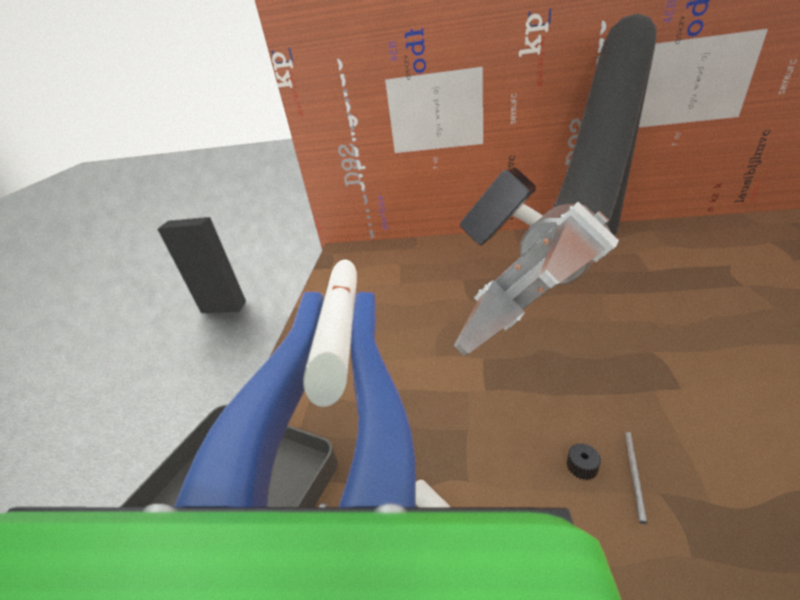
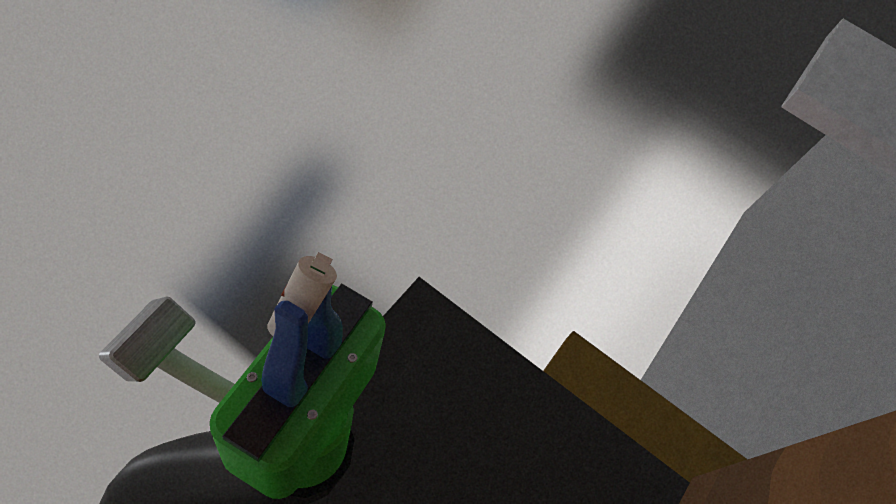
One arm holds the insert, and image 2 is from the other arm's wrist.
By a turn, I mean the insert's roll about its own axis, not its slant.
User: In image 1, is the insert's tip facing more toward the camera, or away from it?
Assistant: Away
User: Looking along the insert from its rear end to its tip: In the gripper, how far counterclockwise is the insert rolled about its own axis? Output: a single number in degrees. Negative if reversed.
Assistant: -10.9
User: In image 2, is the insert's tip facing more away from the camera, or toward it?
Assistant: Toward
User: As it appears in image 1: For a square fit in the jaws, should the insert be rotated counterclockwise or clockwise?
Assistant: Counterclockwise
